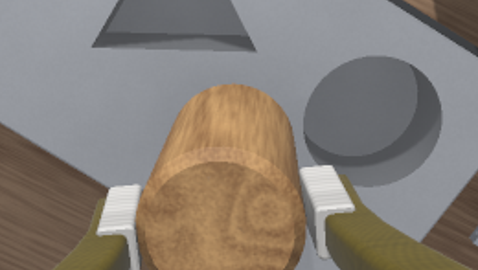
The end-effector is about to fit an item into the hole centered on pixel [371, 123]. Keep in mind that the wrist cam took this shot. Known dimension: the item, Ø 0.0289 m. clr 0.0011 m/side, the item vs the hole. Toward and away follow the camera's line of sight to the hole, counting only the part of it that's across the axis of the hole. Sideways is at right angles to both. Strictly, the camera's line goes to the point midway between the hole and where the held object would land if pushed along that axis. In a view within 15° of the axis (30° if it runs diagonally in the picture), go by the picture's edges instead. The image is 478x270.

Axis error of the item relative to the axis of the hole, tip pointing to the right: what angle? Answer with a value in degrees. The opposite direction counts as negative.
2
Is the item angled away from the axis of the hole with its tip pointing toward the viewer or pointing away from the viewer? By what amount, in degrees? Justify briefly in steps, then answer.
If it were straight, the item would be seen about 15° from end-on
It's seen about 14° from end-on
Its rear end leans 15 - 14 = 1° toward the viewer, so its tip points away from the viewer
=> Away, 1 deg
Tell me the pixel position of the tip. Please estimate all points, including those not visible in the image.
(231, 143)
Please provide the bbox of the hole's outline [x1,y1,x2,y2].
[303, 56, 442, 186]
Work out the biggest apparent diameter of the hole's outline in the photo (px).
141 px
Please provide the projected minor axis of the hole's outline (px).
129 px
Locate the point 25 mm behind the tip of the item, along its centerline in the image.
(227, 171)
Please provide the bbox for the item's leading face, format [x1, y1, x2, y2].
[179, 91, 285, 193]
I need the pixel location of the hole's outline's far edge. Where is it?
(390, 183)
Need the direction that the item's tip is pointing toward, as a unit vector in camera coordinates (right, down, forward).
[0.16, -0.30, 0.94]
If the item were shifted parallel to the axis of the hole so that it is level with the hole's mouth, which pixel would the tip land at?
(231, 142)
